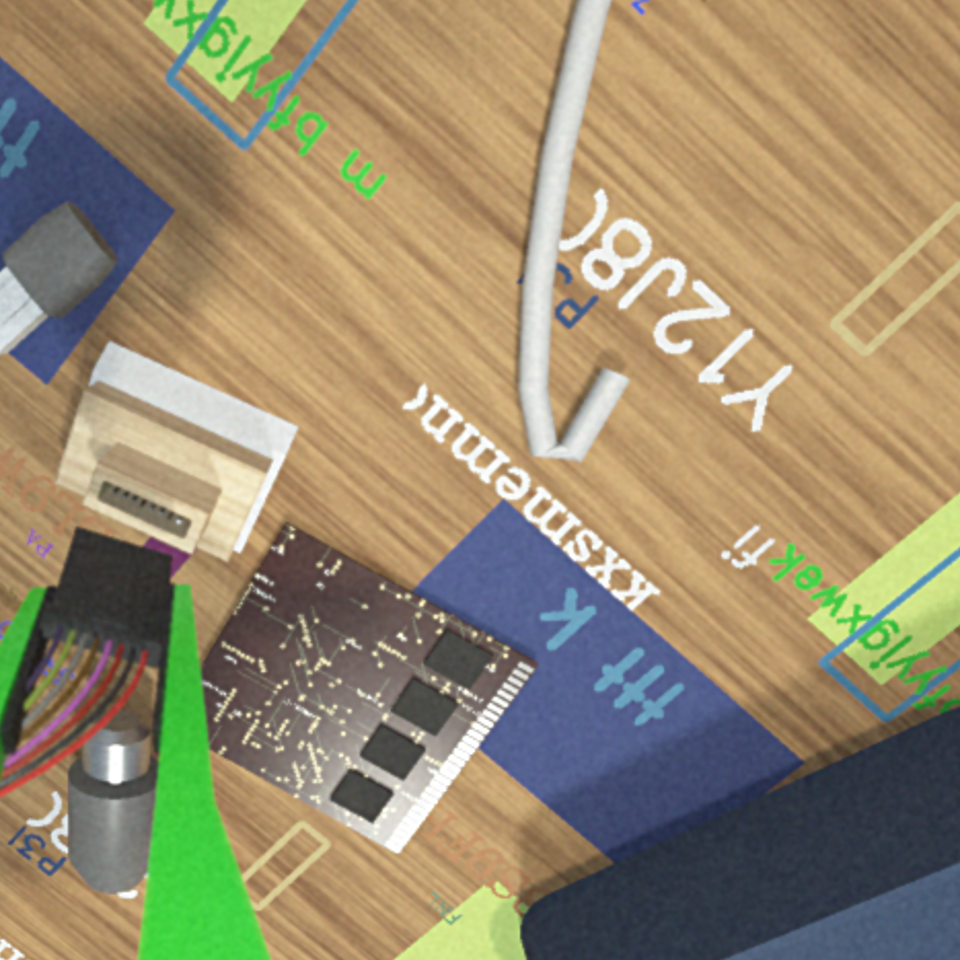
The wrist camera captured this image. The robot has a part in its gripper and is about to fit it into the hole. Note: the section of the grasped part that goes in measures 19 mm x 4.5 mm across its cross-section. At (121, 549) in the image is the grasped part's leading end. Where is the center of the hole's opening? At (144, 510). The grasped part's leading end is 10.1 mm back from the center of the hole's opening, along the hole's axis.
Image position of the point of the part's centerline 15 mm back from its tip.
(113, 592)
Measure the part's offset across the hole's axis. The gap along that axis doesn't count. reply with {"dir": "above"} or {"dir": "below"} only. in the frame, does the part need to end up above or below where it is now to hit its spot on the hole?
{"dir": "above"}
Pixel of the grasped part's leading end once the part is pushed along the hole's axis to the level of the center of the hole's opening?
(137, 529)
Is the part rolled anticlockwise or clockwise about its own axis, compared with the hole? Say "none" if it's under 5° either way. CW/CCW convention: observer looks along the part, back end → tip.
none
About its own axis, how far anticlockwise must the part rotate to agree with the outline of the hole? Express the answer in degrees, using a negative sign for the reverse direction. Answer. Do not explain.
-1
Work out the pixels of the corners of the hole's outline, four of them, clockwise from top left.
(103, 479), (192, 520), (184, 540), (96, 500)
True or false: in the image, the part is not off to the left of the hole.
False
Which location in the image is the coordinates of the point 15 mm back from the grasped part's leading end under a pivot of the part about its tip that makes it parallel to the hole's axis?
(95, 585)
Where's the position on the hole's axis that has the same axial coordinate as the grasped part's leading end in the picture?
(129, 530)
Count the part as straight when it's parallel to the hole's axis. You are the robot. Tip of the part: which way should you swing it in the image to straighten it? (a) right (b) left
a
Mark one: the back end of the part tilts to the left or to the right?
right
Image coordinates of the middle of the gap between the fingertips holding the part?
(112, 594)
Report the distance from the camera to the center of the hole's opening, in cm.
16.8 cm
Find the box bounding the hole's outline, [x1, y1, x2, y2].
[96, 479, 192, 540]
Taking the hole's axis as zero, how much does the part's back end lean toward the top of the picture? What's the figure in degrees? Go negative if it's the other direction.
-5
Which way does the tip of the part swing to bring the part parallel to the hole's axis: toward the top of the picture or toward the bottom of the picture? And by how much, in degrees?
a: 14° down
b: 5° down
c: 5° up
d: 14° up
b
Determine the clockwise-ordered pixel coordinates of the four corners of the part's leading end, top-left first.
(76, 524), (173, 554), (165, 574), (70, 544)
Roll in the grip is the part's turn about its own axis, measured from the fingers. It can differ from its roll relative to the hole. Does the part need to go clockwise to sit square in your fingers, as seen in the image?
No
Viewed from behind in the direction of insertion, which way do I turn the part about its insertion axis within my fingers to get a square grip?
Anticlockwise
